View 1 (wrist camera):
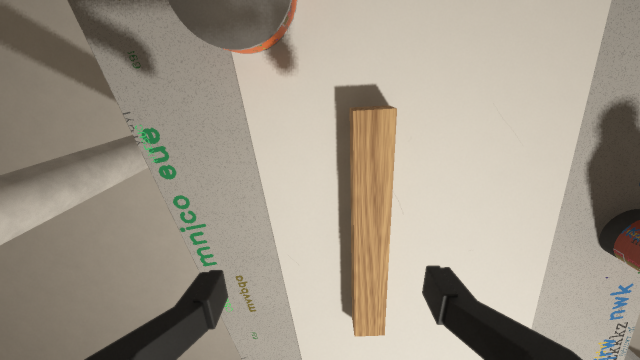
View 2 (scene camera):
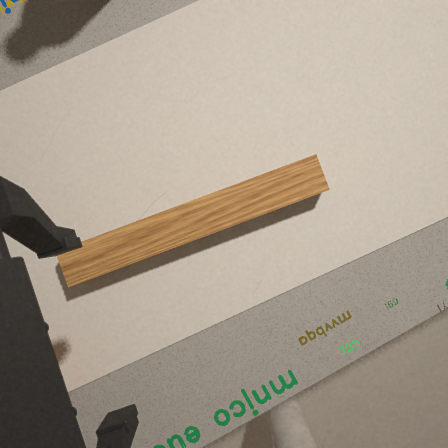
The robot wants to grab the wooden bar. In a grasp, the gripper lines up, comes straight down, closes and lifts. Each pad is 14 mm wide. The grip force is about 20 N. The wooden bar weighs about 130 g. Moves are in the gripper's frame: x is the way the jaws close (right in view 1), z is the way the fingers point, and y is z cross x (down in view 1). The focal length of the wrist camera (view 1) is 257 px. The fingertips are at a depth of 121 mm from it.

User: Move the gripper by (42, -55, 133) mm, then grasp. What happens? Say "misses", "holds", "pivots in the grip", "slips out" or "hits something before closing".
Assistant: holds

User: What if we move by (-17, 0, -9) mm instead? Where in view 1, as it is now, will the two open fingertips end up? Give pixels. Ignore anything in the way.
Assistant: (181, 299) and (392, 294)

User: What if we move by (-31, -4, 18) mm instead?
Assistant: (178, 254) and (353, 250)

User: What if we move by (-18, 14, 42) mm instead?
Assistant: (223, 252) and (368, 249)

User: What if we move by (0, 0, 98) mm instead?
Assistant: (266, 195) and (379, 192)

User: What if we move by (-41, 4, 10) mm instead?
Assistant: (153, 276) and (334, 273)

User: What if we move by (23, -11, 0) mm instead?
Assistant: (273, 264) and (477, 260)

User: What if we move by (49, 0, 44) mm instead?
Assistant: (327, 230) and (476, 226)

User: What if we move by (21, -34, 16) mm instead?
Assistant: (268, 203) and (462, 198)
